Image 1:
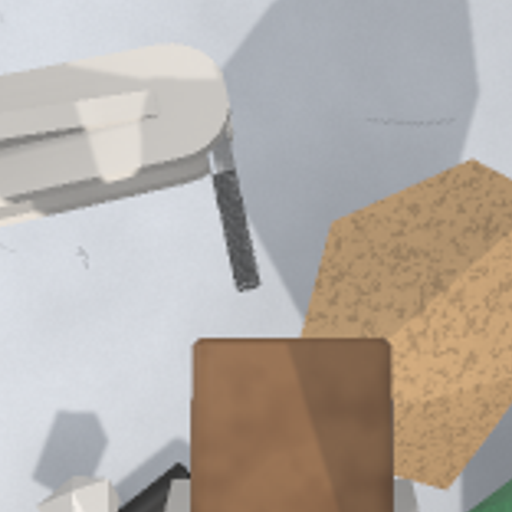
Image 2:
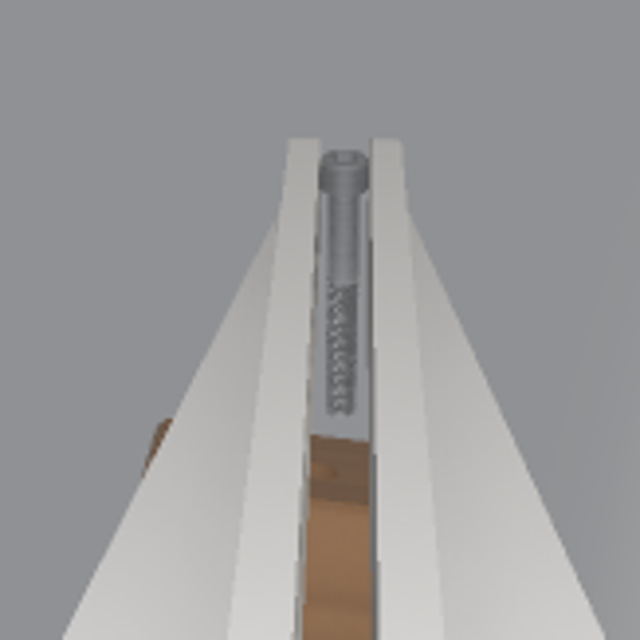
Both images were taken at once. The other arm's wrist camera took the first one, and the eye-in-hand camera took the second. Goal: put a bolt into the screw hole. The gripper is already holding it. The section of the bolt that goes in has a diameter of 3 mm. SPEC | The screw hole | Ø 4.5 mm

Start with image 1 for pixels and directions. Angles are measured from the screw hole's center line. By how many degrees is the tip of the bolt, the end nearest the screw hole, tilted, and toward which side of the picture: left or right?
12.5° to the right

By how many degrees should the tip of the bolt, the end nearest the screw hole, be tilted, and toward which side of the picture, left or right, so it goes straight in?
12.5° to the left

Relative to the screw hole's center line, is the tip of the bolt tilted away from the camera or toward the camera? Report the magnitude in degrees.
toward, 6.5°

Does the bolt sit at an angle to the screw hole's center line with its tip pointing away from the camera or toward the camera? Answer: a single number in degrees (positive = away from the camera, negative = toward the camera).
-6.5

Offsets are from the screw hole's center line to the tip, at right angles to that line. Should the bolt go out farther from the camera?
Yes

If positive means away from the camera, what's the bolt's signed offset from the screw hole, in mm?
-1 mm

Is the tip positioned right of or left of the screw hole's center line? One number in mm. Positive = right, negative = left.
-3

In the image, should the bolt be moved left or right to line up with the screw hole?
Right
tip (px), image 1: x=248, y=287
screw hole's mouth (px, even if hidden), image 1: x=277, y=351
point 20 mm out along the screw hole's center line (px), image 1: x=277, y=174
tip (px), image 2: x=340, y=410
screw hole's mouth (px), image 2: x=317, y=471
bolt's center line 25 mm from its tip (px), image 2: x=344, y=160
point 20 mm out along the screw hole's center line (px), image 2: x=342, y=264
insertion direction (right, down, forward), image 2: [-0.12, 0.99, 0.00]
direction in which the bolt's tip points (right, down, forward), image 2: [-0.02, 0.98, 0.22]
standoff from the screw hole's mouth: 7 mm
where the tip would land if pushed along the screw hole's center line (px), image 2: x=331, y=483
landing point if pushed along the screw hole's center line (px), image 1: x=248, y=350
